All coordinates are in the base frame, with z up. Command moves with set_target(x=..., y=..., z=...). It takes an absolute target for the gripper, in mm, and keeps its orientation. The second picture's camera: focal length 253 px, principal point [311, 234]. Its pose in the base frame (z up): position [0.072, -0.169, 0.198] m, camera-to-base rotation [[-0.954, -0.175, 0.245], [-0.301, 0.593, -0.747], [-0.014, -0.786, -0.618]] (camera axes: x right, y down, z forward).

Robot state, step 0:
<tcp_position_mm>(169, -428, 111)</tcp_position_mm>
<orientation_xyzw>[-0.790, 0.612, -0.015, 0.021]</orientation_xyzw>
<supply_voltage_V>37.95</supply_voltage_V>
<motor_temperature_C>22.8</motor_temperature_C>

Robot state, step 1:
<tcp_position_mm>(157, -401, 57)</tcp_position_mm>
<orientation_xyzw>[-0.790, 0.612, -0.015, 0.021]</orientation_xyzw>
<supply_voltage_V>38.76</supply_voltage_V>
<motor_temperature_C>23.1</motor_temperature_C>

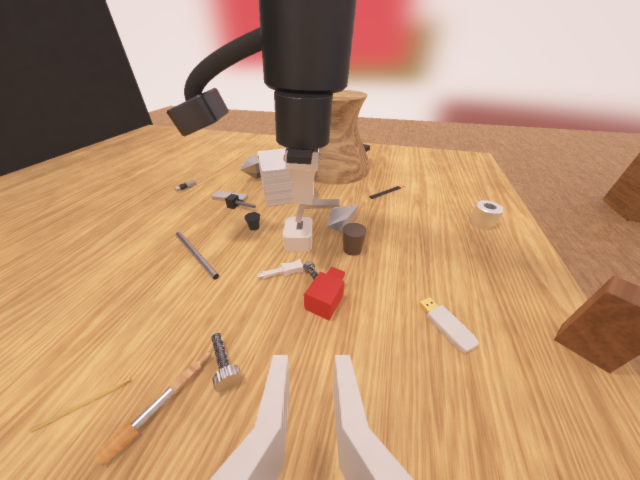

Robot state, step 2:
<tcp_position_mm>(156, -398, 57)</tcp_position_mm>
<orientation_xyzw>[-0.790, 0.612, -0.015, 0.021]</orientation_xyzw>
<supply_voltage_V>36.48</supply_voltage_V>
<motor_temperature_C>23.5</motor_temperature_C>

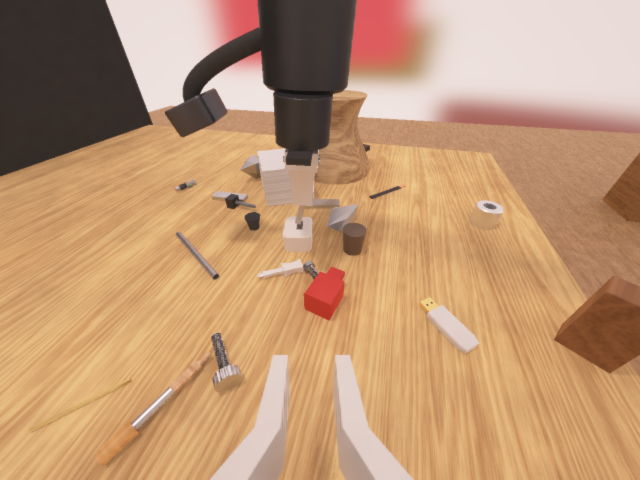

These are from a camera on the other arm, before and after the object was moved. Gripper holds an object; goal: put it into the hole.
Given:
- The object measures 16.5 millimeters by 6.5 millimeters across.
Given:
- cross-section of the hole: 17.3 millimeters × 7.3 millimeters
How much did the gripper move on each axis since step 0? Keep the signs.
(-13, 30, -54)
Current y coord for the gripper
-398 mm
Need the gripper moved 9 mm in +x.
set_target(x=165, y=-398, z=57)
